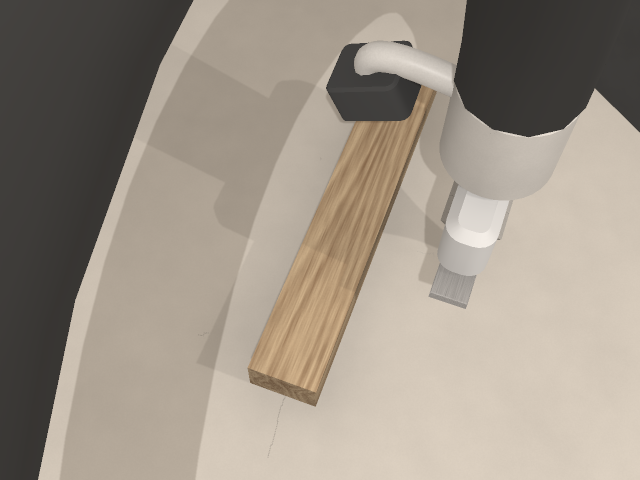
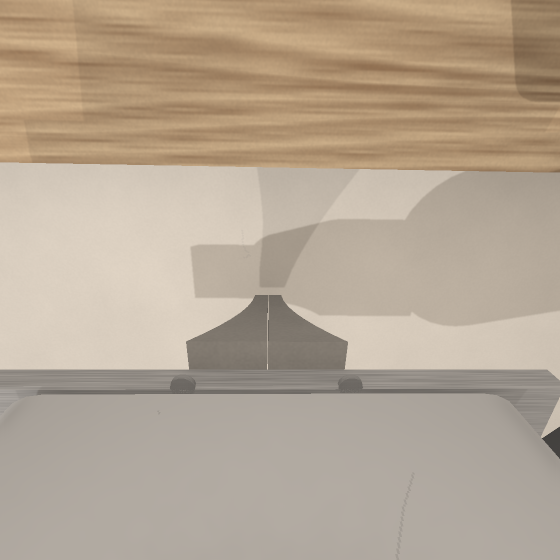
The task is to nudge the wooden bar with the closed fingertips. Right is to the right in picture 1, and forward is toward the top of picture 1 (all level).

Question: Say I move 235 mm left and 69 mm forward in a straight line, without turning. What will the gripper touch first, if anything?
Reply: The wooden bar
